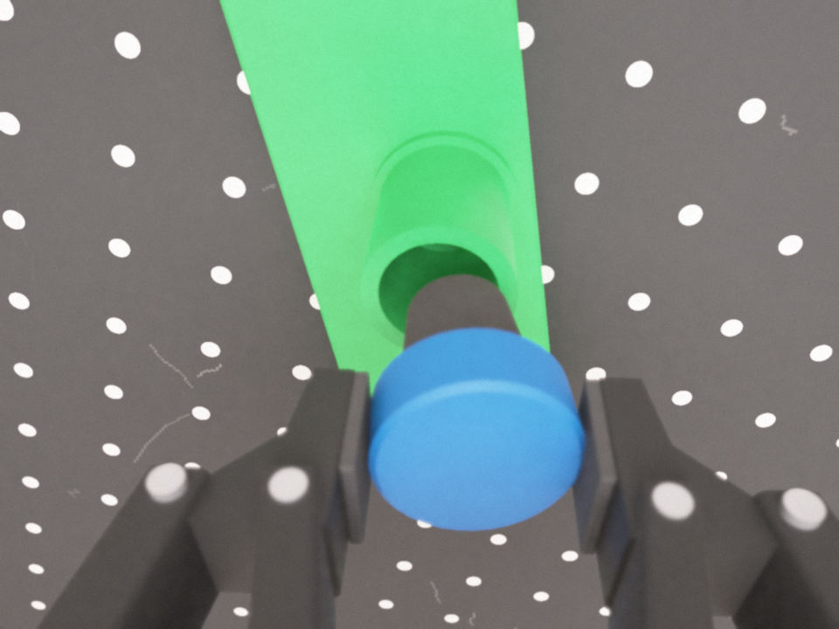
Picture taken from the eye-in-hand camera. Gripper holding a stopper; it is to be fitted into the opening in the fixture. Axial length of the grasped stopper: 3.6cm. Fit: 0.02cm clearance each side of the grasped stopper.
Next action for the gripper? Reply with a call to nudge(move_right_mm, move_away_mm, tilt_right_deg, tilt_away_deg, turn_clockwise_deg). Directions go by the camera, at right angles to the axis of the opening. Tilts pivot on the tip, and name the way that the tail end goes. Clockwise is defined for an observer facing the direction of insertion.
nudge(-3.8, -2.4, -5, 0, 0)

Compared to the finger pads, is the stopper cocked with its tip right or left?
Left
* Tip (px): (458, 317)
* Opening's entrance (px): (438, 295)
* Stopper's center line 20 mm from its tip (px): (468, 392)
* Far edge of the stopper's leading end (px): (456, 357)
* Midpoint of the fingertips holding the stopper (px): (473, 414)
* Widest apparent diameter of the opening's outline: 122 px
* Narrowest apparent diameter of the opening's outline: 100 px
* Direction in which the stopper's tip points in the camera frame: [-0.03, -0.59, 0.80]
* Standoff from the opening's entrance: 3.3 mm
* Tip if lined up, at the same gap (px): (438, 306)
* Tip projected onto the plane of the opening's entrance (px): (458, 307)
